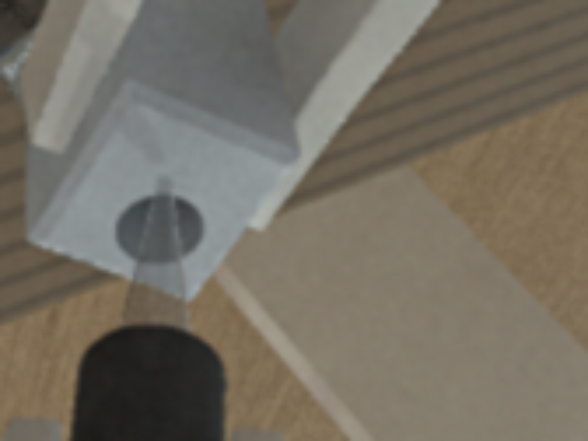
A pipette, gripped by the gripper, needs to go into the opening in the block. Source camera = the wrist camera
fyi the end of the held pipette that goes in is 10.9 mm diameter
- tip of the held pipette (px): [164, 181]
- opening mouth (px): [159, 230]
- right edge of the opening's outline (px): [204, 224]
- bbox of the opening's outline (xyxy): [114, 194, 204, 265]
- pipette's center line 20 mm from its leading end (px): [158, 271]
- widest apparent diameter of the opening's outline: 90 px
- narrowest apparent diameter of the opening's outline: 69 px
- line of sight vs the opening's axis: 40 deg
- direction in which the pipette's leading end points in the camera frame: [0.07, -0.72, 0.69]
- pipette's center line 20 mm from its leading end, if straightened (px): [177, 272]
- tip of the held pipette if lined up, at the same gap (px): [161, 243]
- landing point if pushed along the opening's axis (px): [163, 169]
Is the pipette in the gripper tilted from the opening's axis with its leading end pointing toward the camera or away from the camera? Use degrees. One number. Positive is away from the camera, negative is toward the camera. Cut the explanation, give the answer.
1
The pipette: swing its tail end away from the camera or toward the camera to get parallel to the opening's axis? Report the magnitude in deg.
away, 1 deg
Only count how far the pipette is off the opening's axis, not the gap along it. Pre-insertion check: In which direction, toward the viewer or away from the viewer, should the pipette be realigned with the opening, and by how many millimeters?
Away from the viewer, 11.5 mm
